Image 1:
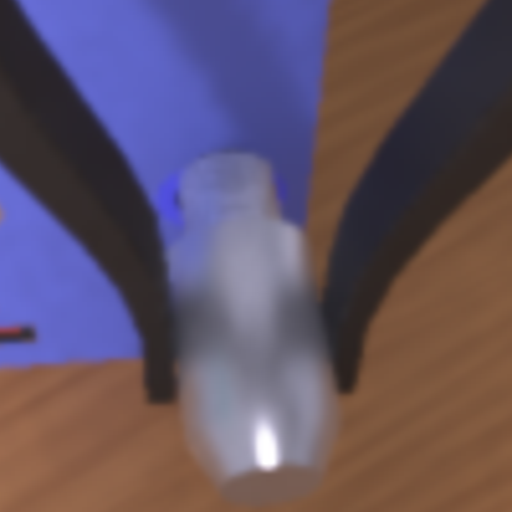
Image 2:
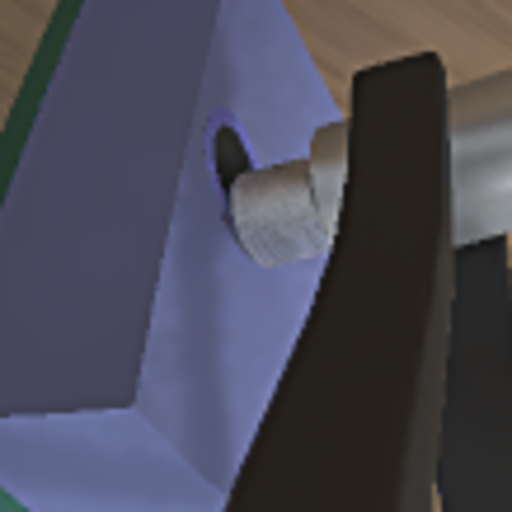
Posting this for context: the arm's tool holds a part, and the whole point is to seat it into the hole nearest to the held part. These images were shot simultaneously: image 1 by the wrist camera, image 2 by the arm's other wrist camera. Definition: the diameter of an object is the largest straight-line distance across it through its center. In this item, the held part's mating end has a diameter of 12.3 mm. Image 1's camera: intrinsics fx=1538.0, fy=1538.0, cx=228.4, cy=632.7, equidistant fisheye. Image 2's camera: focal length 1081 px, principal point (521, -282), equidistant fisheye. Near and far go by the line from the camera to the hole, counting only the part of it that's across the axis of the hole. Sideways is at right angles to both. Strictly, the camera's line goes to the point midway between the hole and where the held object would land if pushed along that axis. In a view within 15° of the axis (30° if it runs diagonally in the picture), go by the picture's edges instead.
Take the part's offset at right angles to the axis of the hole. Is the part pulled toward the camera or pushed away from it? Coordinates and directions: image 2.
pulled

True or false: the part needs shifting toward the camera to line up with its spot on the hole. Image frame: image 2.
False

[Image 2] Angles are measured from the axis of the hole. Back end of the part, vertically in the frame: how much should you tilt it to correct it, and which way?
2.2°, down

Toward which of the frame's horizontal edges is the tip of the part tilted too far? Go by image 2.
Toward the bottom edge
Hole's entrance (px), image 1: (221, 196)
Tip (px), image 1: (223, 168)
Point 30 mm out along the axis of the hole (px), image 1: (238, 392)
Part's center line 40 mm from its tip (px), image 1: (265, 444)
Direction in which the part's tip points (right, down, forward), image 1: [-0.12, -0.95, 0.30]
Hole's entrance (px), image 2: (235, 170)
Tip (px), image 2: (243, 223)
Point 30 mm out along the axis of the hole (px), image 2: (450, 119)
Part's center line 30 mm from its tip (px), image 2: (467, 162)
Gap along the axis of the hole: 2.3 mm
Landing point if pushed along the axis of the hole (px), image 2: (226, 226)
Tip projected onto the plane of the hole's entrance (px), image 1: (222, 153)
